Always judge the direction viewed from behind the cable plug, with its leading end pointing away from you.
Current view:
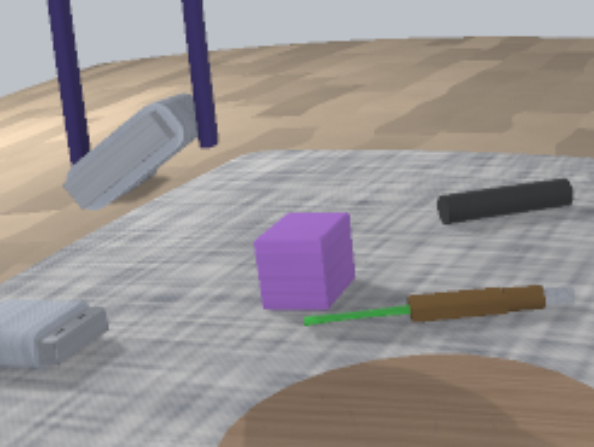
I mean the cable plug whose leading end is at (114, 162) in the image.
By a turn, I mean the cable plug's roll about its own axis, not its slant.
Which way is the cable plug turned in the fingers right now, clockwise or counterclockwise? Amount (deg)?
clockwise, 31°

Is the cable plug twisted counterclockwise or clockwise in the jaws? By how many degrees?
clockwise, 31°

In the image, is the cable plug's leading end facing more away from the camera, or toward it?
toward
